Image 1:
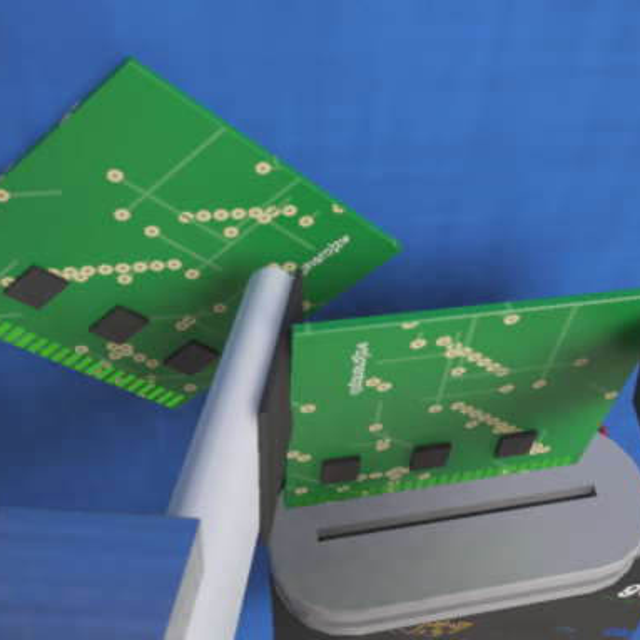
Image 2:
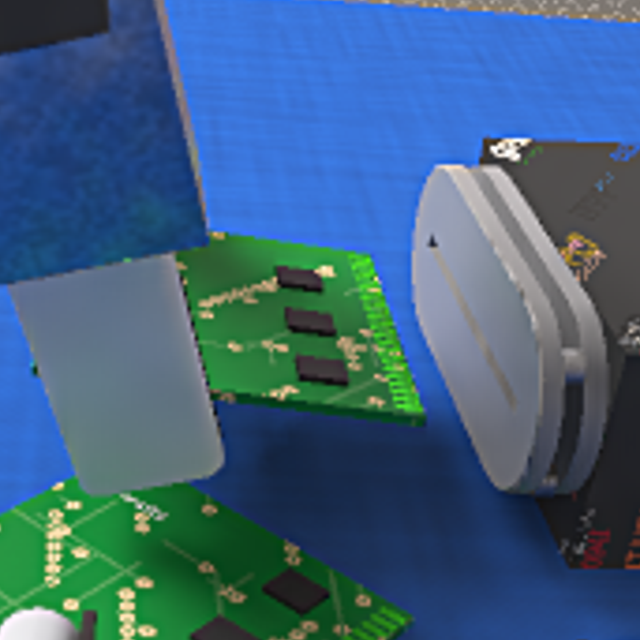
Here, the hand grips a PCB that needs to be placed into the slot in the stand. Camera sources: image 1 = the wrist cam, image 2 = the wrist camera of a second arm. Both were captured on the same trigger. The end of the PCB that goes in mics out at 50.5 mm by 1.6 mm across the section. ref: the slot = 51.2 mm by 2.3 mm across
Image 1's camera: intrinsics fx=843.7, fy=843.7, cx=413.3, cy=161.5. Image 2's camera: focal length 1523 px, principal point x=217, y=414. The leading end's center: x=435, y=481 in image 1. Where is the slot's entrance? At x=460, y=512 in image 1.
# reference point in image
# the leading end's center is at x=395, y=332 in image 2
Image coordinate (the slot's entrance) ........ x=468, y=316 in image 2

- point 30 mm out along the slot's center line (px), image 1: x=477, y=420
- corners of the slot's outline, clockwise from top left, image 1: x=316, y=528, x=593, y=484, x=597, y=496, x=317, y=541
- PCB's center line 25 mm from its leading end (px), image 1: x=460, y=410
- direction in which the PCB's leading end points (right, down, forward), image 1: [-0.13, 0.69, 0.71]
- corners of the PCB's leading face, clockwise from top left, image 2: x=371, y=255, x=426, y=414, x=423, y=425, x=369, y=264
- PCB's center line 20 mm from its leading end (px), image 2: x=260, y=313
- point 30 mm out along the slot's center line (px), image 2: x=271, y=311
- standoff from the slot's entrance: 12.5 mm
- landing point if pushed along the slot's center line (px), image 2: x=478, y=334
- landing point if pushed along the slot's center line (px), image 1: x=430, y=516
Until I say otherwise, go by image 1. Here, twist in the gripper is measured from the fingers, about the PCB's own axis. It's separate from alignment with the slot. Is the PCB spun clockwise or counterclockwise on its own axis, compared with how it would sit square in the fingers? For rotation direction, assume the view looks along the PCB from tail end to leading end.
counterclockwise
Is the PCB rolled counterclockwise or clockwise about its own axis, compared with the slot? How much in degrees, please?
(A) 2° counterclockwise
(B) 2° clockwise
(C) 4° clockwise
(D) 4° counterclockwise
A
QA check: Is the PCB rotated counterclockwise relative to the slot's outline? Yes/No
Yes
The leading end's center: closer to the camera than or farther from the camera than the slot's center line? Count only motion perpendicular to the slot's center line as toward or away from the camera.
closer
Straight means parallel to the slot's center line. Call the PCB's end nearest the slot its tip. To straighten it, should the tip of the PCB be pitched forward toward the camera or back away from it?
The tip should be pitched forward toward the camera.
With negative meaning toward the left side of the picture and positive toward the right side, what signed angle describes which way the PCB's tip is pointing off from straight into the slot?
-5°
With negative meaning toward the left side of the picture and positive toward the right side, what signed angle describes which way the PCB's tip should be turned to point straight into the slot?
+5°
